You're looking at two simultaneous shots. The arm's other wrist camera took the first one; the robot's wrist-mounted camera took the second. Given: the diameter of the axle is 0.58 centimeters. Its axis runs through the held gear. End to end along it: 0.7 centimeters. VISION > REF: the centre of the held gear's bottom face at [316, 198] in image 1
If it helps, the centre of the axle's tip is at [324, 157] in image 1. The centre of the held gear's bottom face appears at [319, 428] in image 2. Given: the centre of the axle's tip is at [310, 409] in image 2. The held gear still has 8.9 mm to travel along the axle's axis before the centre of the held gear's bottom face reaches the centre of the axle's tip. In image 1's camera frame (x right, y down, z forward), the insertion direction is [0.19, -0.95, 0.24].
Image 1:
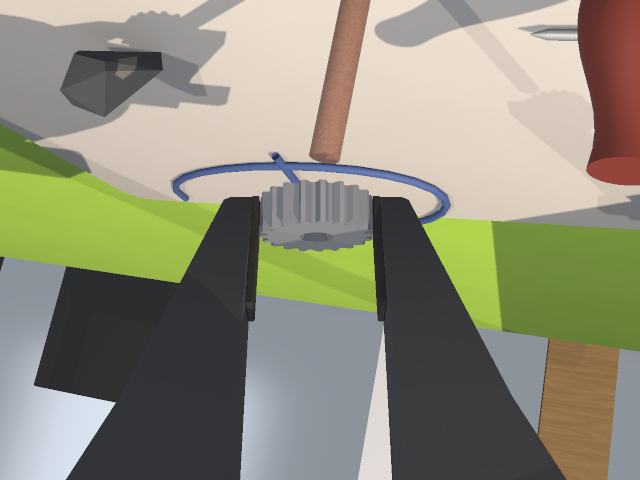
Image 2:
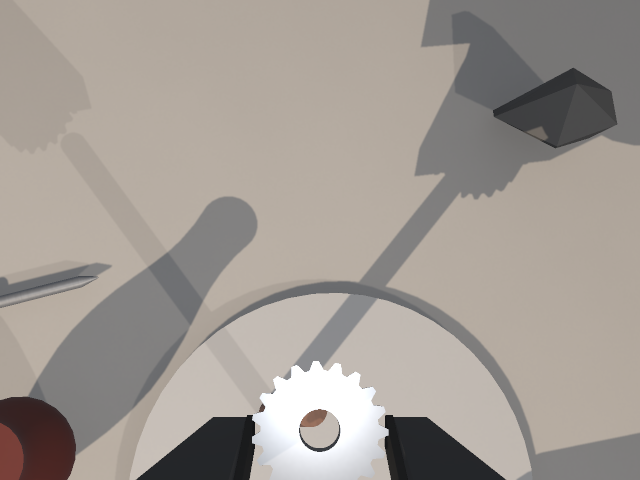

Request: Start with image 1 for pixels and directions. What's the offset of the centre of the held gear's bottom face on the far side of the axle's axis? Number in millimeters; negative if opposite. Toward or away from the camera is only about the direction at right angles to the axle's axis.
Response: -2.9

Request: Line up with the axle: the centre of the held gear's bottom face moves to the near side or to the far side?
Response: Far side

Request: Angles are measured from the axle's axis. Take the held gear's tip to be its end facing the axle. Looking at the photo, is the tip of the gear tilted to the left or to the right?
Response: To the left.

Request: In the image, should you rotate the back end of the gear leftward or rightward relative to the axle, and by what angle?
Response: Leftward, 10.6°

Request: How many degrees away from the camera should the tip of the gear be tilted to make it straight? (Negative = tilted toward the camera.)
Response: -2.8°

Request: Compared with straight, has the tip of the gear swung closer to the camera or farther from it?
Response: farther
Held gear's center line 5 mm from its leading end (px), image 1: [316, 225]
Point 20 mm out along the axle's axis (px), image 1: [303, 261]
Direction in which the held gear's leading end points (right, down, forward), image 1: [0.00, -0.96, 0.28]
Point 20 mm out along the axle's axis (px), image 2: [335, 407]
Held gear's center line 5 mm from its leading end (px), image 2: [319, 429]
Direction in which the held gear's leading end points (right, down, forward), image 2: [0.00, 0.20, 0.98]
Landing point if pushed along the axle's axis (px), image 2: [309, 427]
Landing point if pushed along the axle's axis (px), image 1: [325, 152]

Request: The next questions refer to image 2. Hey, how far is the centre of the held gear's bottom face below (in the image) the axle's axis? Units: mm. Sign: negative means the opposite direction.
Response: 2.9

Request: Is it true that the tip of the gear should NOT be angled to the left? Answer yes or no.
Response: no
